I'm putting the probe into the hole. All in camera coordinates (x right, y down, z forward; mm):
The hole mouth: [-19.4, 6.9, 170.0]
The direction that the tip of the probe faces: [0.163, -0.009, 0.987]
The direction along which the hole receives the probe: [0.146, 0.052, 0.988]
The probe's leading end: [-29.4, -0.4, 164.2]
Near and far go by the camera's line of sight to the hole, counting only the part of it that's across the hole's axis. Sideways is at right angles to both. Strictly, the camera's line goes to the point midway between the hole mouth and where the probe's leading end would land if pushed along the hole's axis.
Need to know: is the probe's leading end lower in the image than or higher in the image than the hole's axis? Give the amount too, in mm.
Higher, 6.0 mm

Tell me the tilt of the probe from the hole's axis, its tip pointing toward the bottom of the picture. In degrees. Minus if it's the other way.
-4

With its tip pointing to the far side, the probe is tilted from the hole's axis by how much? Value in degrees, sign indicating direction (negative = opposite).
-1

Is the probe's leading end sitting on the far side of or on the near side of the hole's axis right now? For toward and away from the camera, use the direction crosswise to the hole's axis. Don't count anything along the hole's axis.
Far side
